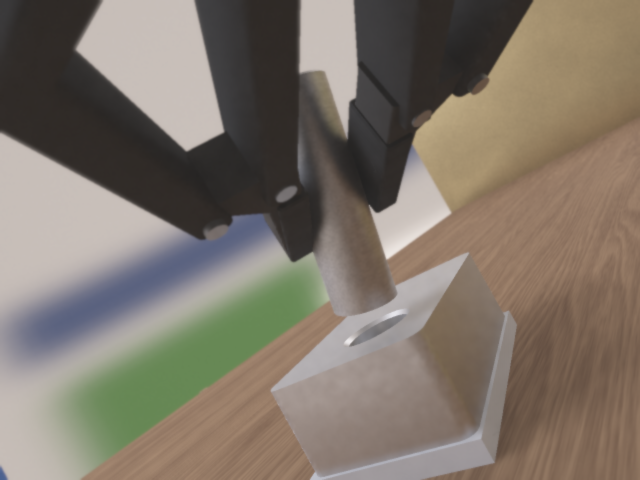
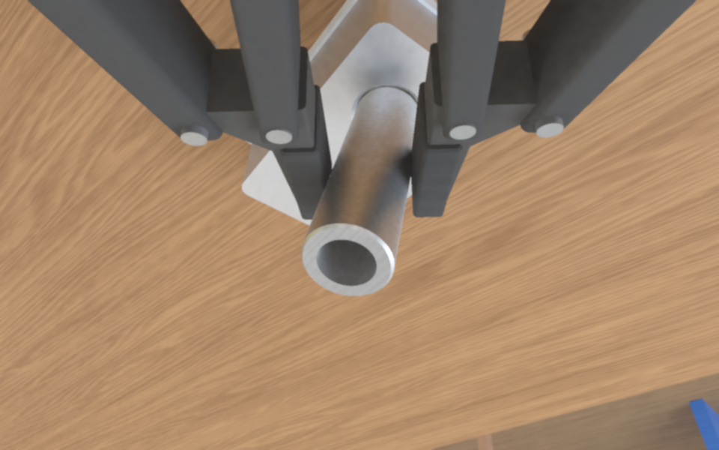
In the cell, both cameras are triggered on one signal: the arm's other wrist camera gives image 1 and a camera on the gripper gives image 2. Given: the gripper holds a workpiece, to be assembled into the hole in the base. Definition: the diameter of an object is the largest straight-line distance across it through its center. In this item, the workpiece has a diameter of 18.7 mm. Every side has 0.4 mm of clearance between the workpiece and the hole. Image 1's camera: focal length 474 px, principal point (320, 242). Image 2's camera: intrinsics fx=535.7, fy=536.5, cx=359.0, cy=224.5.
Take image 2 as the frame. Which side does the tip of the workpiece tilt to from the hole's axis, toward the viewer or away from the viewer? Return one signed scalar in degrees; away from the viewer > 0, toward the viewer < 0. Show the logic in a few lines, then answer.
Tip at (387, 118)
50 mm back along its center line: (357, 223)
If it were straight, that would be at (390, 255)
The difference has a component of 28.2 px toward the viewer
At about 2.92 px/mm, that's 28.2 / 2.92 = 9.7 mm
Its back end leans asin(9.7 / 50) = 11° that way, so its tip points away from the viewer
=> +11
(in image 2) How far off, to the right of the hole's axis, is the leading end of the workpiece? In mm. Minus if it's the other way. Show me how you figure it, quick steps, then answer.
Tip at (387, 118), hole at (386, 114)
Gap along the axis ≈ 8.8 mm
Pushed straight in, it lands at (387, 100)
Its miss has a component of 0.9 px to the right
Scale that way ≈ 3.32 px/mm
Offset = 0.9 / 3.32 = 0.3 mm
=> +0.3
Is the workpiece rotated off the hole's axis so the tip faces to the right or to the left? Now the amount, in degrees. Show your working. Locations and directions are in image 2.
Tip at (387, 118)
50 mm back along its center line: (357, 223)
If it were straight, that would be at (390, 255)
The difference has a component of 31.1 px to the left
At about 4.55 px/mm, that's 31.1 / 4.55 = 6.8 mm
Its back end leans asin(6.8 / 50) = 8° that way, so its tip points to the right
=> 8 deg right
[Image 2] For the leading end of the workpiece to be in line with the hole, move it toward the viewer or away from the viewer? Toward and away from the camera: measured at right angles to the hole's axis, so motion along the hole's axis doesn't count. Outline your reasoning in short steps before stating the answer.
Image 2: tip at (387, 118), hole at (386, 114)
Image 1: tip at (365, 301), hole at (376, 327)
Let g be the gap along the axis, d the offset away from image 2's camera, and s the offset to the right in image 2
s ≈ 0.3 mm
In image 2 it looks 1.0 mm out along the axis: 0.6 g + 0.8 d = 1.0
In image 1 it looks 7.6 mm out along the axis: 0.98 g + 0.19 d - 0.04 s = 7.6
Solving: g = 8.8 mm, d = -5.4 mm
=> away
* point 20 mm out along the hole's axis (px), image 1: (342, 267)
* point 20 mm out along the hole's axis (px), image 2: (387, 158)
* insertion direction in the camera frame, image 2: [0.02, -0.75, 0.66]
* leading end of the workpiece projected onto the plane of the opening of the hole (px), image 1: (380, 328)
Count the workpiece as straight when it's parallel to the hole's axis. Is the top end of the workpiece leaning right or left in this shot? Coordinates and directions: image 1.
Right.
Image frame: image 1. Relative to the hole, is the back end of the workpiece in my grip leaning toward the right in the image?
Yes
